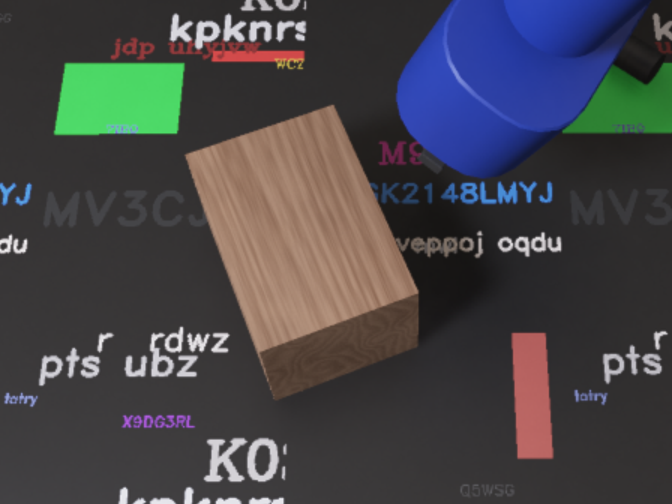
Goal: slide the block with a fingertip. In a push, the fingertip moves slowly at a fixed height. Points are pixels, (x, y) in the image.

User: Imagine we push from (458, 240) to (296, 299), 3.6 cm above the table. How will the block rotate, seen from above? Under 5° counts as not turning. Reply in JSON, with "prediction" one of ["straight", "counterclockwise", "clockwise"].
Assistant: {"prediction": "clockwise"}
